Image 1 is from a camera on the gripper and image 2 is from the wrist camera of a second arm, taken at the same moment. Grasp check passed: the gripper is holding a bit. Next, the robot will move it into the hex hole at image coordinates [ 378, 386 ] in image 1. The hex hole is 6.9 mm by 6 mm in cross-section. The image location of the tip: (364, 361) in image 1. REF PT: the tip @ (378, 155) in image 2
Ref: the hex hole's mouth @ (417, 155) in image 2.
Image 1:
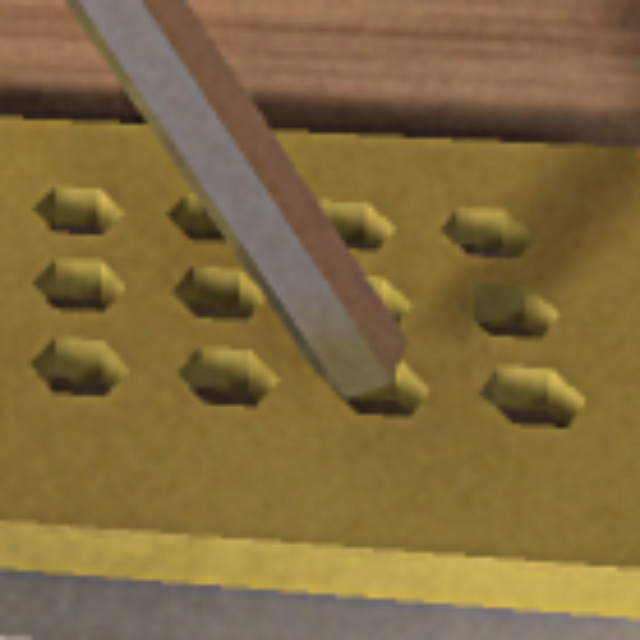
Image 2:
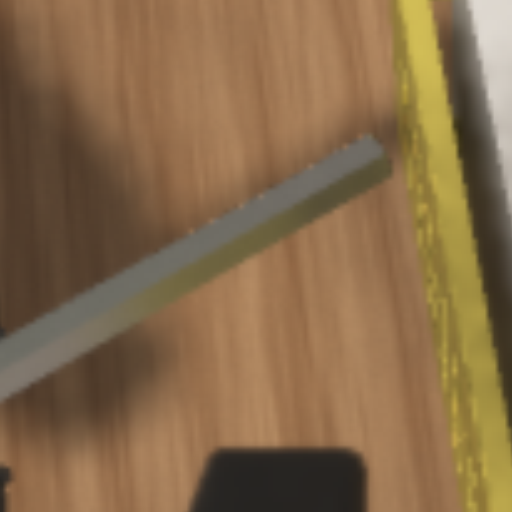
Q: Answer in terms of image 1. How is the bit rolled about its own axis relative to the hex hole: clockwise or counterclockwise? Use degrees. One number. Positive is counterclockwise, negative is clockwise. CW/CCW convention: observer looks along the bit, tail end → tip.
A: 1

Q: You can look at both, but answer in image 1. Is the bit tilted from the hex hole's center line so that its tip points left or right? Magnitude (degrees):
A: Right, 27 degrees

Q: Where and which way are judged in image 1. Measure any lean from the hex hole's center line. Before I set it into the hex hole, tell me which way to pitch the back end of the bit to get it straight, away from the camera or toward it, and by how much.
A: Away from the camera by 14°

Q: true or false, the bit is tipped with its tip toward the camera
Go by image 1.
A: false

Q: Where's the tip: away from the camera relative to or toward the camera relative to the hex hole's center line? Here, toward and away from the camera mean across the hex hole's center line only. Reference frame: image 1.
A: Toward
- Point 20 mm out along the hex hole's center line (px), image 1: (394, 135)
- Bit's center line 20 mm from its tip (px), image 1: (227, 155)
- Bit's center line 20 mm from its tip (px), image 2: (239, 234)
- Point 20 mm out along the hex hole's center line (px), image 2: (251, 178)
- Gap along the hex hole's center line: 4.8 mm
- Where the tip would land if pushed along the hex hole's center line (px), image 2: (418, 150)
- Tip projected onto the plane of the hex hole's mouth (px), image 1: (361, 420)

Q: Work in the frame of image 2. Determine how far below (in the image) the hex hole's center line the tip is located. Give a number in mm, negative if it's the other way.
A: -0.6

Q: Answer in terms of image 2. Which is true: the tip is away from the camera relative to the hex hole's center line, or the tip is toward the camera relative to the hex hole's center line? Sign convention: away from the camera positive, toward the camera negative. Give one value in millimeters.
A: -3.9

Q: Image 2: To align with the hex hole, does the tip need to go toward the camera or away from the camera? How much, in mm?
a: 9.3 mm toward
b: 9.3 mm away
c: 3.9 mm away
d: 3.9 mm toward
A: c
